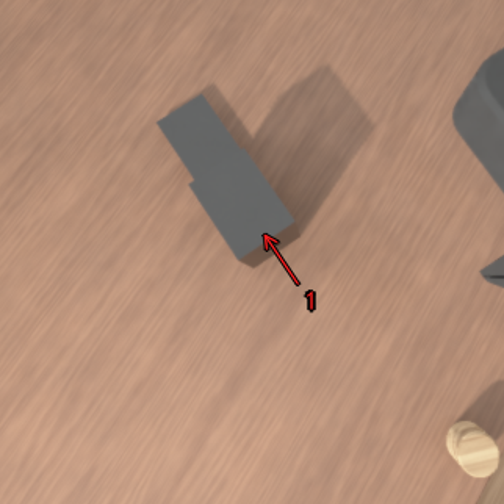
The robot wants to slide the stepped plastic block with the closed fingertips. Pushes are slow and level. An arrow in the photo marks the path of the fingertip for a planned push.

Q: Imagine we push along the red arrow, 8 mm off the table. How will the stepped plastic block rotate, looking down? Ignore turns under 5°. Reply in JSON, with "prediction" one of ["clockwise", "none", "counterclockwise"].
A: {"prediction": "none"}

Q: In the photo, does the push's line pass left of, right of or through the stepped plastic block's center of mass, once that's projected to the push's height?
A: Through it

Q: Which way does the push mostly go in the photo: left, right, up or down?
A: up

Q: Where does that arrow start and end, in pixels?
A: From [297, 283] to [265, 235]
